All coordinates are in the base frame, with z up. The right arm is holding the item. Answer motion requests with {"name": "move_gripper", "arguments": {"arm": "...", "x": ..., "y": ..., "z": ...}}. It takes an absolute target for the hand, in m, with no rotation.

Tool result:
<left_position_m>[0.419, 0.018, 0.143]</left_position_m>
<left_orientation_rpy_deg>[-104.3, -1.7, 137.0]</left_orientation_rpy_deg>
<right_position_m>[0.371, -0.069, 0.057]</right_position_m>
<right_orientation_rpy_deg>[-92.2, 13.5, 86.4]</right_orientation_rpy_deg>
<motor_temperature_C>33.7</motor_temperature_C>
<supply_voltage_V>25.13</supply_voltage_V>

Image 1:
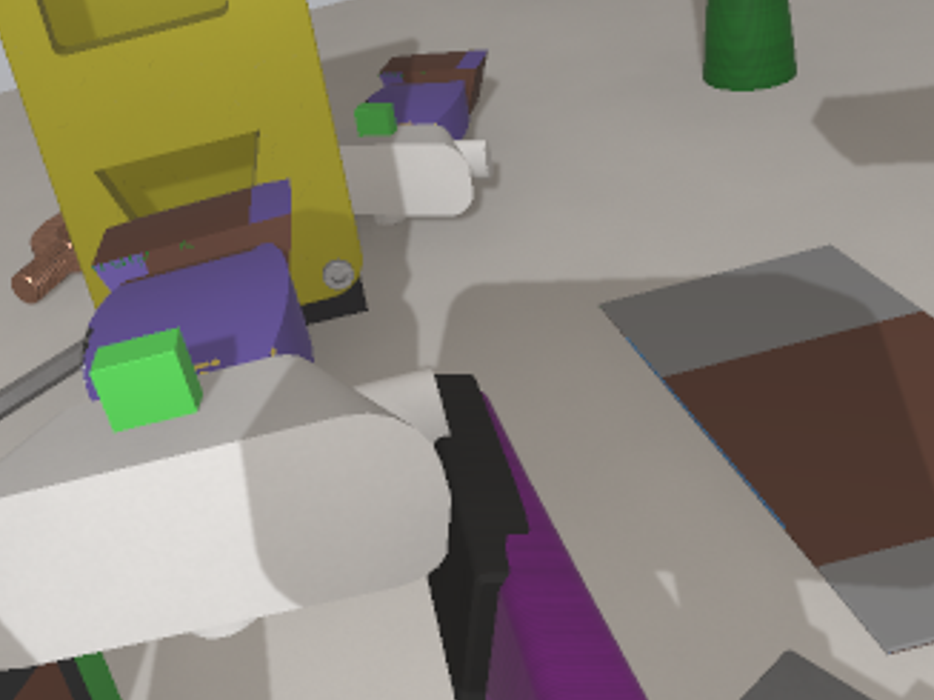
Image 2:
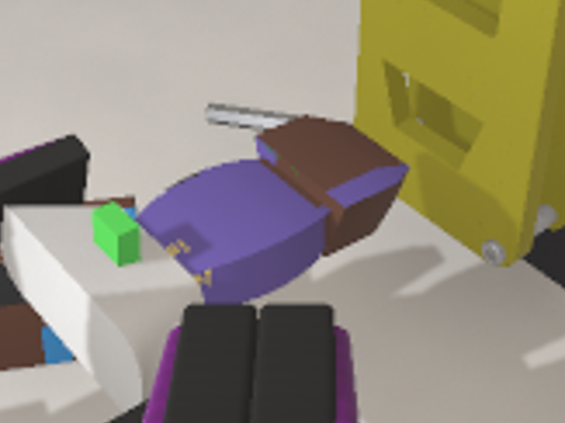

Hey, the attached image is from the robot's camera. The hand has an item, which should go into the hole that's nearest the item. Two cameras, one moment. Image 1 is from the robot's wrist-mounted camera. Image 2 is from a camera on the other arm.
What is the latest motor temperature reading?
33.7 C
